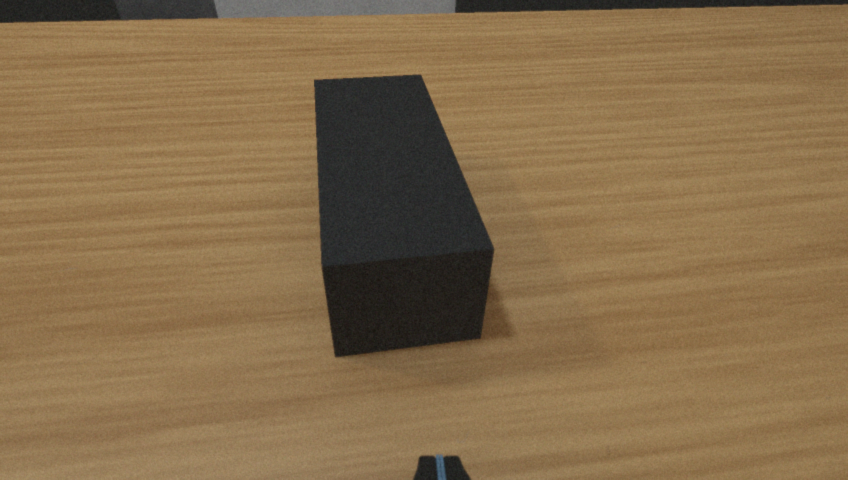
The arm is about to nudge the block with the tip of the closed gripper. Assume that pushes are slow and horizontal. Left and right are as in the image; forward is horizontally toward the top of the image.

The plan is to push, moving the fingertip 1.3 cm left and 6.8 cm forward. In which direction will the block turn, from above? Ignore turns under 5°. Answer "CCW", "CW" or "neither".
neither

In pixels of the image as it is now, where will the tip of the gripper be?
(405, 311)

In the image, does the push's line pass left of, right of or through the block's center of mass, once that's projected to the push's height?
Through it
